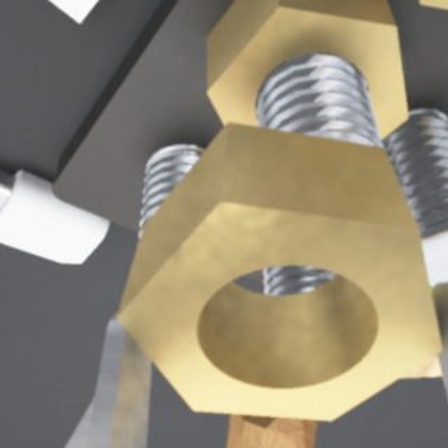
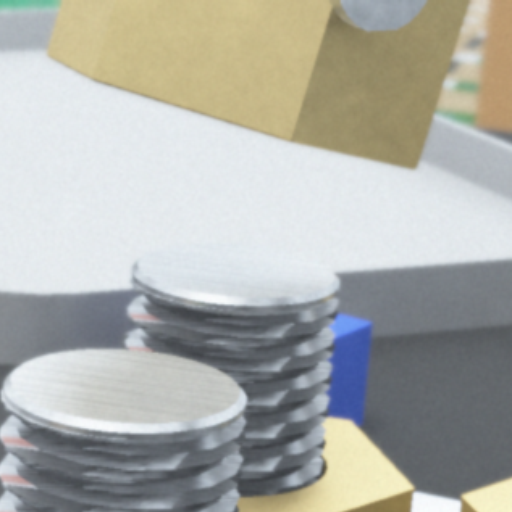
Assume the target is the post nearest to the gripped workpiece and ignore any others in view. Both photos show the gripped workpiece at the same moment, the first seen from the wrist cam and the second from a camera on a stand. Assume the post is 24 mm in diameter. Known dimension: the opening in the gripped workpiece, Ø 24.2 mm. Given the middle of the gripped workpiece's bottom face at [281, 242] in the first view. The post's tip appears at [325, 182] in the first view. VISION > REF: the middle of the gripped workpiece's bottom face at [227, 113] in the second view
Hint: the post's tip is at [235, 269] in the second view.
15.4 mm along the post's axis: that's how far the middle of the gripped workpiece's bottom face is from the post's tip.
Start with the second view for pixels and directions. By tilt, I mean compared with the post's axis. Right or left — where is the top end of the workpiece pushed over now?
It is pushed over to the right.
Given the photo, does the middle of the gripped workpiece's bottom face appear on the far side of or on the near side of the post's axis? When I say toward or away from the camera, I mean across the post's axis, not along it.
far side
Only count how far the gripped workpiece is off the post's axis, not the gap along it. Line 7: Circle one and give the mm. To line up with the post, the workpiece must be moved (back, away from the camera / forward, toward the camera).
Forward, toward the camera, 9.5 mm
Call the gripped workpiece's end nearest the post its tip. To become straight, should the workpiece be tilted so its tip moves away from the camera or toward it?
It should be tilted so its tip moves away from the camera.
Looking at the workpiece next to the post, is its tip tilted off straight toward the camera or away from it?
Its tip is tilted off toward the camera.
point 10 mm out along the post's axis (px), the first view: [332, 224]
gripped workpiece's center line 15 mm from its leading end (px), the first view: [286, 306]
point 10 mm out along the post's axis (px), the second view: [242, 181]
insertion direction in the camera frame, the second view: [-0.05, 0.94, 0.34]
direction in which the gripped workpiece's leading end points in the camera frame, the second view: [-0.28, 0.94, 0.19]
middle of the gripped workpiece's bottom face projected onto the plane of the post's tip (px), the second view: [217, 245]
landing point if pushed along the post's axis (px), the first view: [275, 175]
